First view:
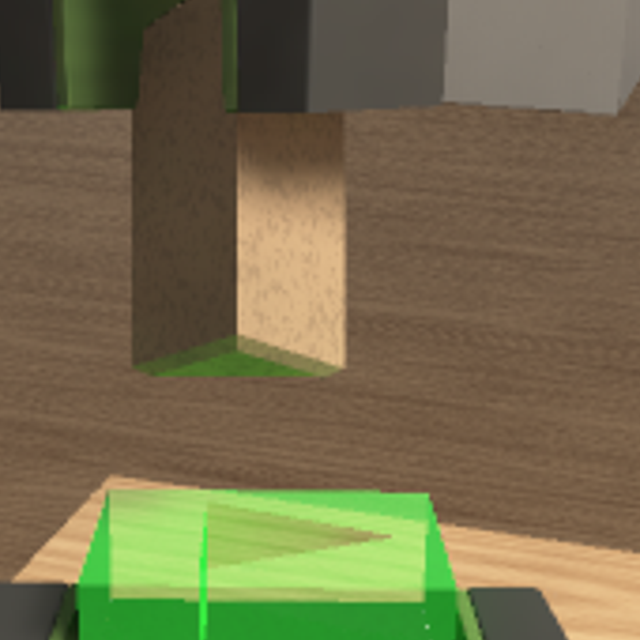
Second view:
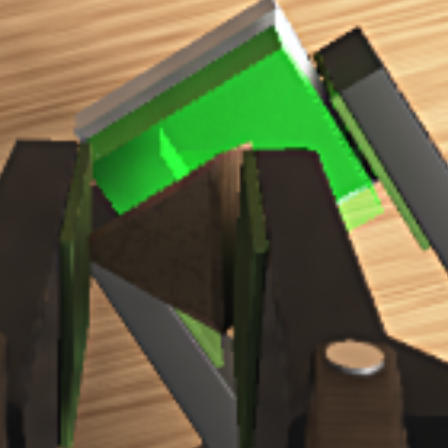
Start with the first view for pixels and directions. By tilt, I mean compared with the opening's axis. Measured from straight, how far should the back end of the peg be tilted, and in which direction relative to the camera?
21°, toward the camera
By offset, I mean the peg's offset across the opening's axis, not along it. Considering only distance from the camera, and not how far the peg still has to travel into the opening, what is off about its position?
It is too far from the camera
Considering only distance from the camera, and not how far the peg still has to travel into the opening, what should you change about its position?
Move it closer to the camera
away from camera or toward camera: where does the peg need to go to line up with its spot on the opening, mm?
toward camera, 4.2 mm
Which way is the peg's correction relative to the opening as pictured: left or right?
Right
